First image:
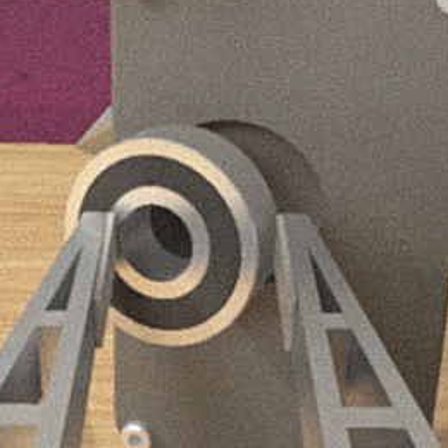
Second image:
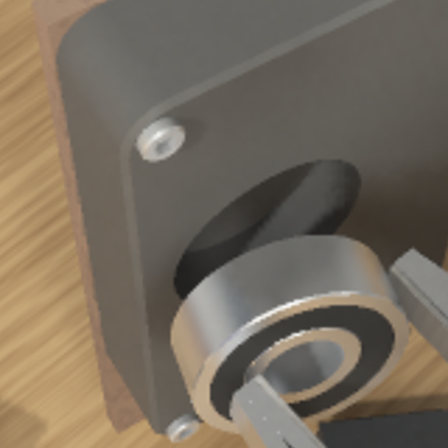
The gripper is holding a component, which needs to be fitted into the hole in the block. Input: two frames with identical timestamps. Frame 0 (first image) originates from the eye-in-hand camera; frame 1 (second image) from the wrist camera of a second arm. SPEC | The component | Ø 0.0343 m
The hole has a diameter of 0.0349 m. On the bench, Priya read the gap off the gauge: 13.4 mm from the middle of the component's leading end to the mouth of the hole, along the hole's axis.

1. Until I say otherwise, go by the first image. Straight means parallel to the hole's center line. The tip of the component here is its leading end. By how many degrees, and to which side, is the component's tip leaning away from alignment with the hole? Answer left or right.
14 degrees, right
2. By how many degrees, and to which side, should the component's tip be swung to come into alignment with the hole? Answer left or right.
14 degrees, left
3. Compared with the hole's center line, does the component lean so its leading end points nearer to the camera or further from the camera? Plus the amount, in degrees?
5° further
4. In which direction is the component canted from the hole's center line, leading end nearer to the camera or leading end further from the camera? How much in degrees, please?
5° further
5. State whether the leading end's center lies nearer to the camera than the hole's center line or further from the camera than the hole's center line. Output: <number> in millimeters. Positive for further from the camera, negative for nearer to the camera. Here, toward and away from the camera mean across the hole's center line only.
-1.1
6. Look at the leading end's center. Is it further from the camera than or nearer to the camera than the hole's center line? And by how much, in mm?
1.1 mm nearer
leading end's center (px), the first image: [183, 222]
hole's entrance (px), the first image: [231, 206]
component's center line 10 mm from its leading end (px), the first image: [158, 241]
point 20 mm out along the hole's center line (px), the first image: [214, 262]
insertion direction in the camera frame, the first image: [0.17, -0.28, 0.94]
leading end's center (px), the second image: [278, 309]
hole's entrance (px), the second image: [268, 234]
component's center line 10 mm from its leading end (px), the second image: [300, 361]
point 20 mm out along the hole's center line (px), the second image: [336, 331]
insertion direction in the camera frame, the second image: [-0.51, -0.73, 0.46]
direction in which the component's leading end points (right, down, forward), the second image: [-0.31, -0.72, 0.62]
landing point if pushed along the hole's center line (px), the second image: [233, 243]
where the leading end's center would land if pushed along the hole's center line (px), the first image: [197, 188]
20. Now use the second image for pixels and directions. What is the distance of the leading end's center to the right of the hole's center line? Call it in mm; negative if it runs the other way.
-5.4
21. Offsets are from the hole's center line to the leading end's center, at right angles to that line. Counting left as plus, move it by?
-5.4 mm
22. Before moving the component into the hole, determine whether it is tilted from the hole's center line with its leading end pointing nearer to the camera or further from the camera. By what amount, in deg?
12° further
